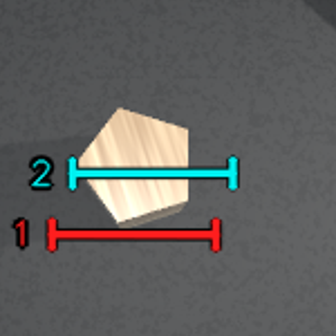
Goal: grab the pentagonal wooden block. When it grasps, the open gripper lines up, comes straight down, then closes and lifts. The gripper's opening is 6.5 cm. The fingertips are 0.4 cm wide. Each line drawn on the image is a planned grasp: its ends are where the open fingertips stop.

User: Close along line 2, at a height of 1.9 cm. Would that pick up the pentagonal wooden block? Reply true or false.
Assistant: true
